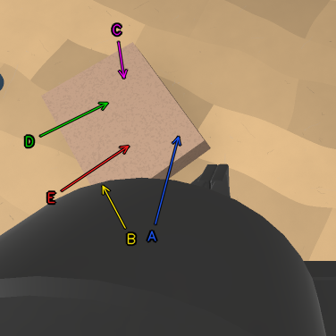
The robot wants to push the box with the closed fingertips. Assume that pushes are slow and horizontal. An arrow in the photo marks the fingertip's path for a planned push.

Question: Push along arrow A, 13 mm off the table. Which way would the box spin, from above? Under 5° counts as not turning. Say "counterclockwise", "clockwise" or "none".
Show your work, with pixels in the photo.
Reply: The push goes from [155, 224] to [178, 137].
In the photo, it goes mostly up.
The center of mass is at [128, 122].
The push's line passes right of the center of mass.
Pushing up, right of the center of mass, turns it counterclockwise.
Answer: counterclockwise
